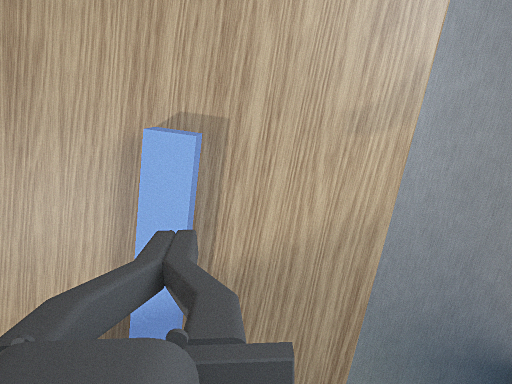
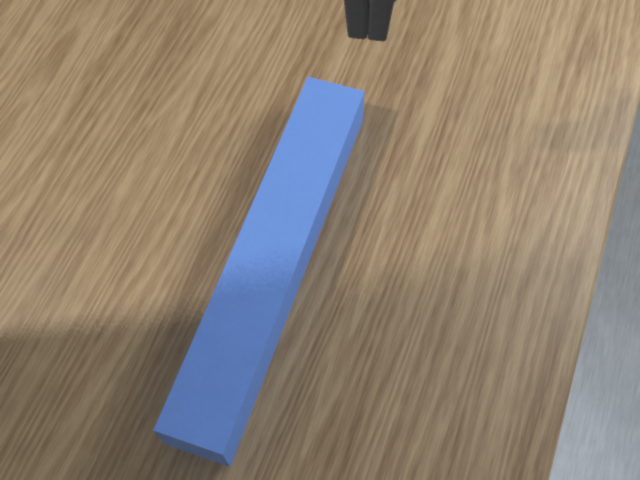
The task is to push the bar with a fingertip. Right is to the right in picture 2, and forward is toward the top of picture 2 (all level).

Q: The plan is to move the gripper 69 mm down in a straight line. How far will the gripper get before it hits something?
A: All the way
